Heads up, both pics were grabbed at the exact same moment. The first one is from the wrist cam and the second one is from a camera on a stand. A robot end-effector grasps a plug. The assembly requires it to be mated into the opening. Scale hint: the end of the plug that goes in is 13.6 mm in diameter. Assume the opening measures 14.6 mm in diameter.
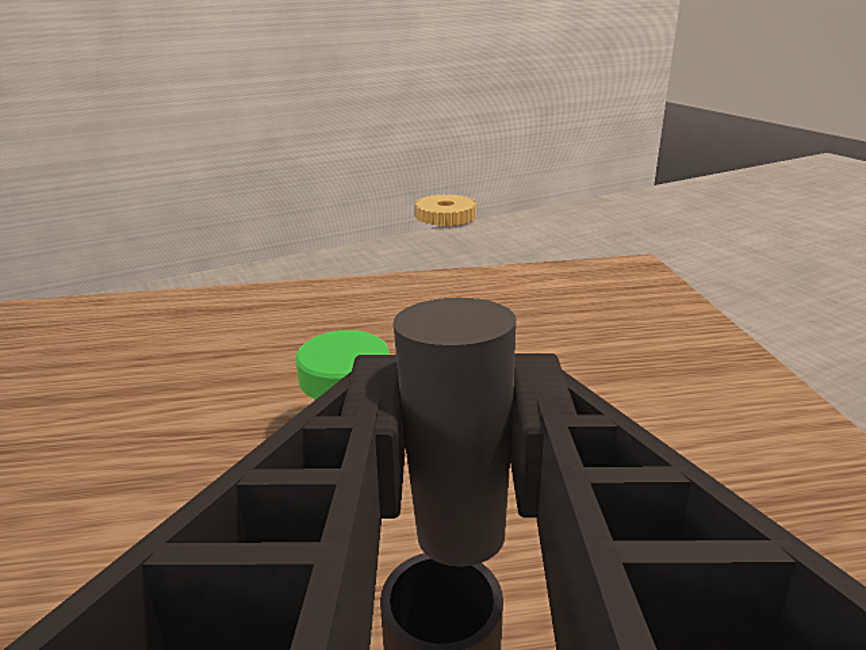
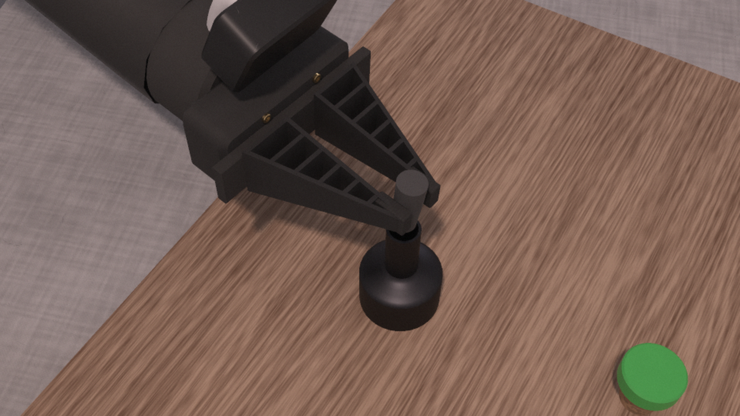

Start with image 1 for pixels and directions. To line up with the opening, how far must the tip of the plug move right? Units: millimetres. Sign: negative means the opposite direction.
-2.7

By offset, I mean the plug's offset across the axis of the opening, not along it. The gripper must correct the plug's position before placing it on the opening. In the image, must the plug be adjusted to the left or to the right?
To the left

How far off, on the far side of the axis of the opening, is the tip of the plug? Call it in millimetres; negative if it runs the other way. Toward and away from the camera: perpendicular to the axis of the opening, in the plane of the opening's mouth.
1.8

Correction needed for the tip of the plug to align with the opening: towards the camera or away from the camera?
towards

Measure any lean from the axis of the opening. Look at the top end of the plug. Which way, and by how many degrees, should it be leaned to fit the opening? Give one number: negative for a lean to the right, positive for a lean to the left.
-2°

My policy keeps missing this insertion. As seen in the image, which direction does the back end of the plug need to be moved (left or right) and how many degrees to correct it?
Right, 2 degrees

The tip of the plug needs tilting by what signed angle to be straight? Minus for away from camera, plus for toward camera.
-5°

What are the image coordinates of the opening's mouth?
(441, 597)

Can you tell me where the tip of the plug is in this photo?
(461, 534)

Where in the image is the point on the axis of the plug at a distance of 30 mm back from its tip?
(454, 332)

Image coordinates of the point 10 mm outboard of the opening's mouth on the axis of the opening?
(441, 545)

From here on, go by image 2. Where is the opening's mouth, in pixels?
(403, 228)

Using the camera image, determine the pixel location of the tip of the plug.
(403, 222)

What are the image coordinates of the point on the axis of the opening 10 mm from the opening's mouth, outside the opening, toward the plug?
(404, 216)

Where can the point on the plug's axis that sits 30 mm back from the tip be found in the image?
(411, 185)

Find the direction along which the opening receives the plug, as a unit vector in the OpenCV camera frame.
[0.00, 0.59, 0.81]

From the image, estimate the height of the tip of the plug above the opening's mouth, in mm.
10.2 mm

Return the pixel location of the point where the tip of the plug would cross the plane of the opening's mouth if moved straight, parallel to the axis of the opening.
(403, 234)

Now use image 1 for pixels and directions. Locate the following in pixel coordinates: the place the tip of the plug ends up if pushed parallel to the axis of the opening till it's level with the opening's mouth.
(460, 587)
